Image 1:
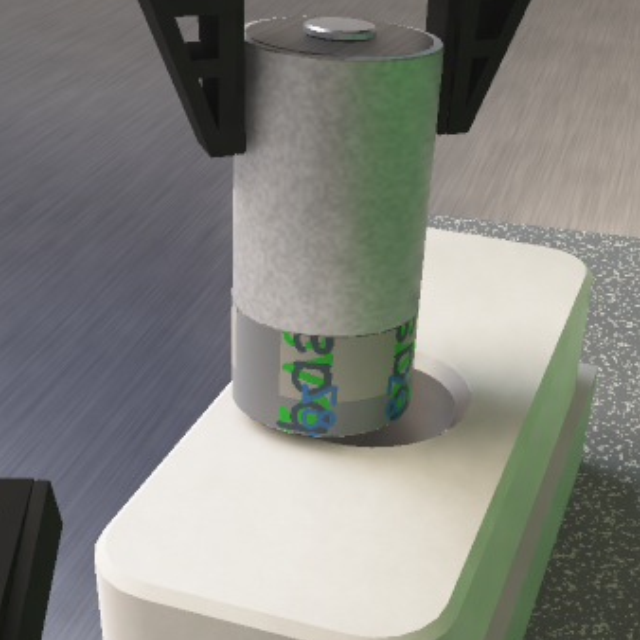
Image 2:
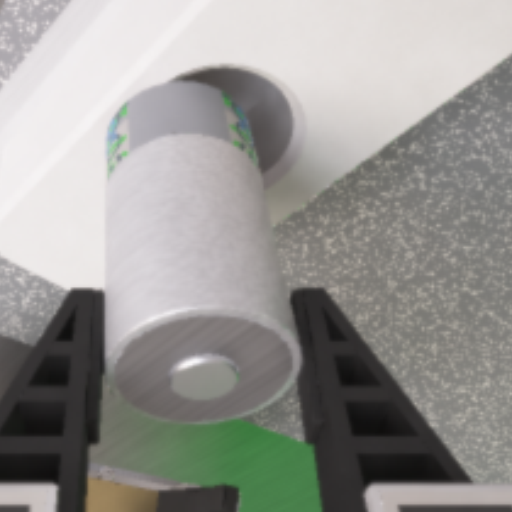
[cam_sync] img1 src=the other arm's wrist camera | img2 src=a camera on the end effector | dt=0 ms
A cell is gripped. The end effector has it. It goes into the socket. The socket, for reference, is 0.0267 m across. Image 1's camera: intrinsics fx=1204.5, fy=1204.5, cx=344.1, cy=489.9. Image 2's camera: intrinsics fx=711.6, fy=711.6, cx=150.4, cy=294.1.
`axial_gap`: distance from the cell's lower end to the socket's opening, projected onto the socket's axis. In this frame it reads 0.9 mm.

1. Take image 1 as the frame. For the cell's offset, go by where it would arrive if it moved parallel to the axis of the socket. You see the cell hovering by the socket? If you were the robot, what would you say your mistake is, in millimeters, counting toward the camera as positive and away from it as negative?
+3 mm
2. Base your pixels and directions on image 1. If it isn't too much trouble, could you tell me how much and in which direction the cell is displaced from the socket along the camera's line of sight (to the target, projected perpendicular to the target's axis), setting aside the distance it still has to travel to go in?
3 mm toward the camera
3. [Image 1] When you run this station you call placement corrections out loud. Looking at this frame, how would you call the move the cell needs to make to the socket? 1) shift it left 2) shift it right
2
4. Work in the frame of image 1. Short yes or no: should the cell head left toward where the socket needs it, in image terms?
No
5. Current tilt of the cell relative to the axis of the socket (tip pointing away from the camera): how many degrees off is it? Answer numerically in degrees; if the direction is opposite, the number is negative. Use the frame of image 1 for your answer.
-3
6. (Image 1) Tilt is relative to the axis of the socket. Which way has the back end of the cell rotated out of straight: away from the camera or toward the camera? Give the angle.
Away from the camera, 3°
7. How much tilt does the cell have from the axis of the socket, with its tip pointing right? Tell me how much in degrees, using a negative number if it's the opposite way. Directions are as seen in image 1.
-1
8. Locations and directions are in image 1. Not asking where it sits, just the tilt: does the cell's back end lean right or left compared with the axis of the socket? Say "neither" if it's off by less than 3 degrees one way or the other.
neither
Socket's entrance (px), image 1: (367, 391)
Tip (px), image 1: (321, 395)
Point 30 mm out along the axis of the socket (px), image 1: (377, 197)
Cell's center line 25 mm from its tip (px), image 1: (329, 229)
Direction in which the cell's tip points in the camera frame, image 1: [-0.06, 0.85, 0.52]
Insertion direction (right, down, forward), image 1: [-0.04, 0.82, 0.57]
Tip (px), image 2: (177, 144)
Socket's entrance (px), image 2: (219, 139)
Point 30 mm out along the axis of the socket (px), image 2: (231, 265)
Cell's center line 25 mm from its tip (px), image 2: (188, 241)
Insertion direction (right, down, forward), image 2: [0.00, -0.77, 0.64]
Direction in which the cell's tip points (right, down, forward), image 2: [-0.04, -0.74, 0.67]
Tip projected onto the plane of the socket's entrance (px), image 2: (177, 141)
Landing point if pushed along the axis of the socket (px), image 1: (320, 400)
